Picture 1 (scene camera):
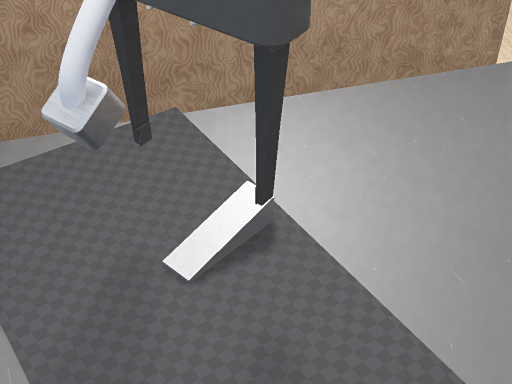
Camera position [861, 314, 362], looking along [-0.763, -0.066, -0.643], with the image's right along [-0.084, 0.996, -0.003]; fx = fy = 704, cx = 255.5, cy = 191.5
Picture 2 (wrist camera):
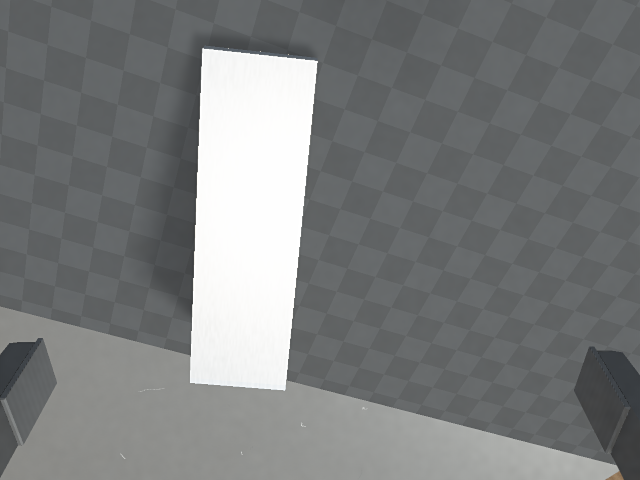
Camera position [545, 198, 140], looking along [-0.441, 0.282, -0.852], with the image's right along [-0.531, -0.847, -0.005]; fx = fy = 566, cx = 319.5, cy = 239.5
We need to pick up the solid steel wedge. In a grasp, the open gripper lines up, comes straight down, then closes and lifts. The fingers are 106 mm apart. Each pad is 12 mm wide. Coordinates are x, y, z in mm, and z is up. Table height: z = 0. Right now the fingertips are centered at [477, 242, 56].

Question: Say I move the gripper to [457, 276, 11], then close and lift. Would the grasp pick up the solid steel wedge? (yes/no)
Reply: yes

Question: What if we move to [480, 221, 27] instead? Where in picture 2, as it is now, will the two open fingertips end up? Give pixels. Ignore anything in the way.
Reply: [157, 228] and [616, 235]
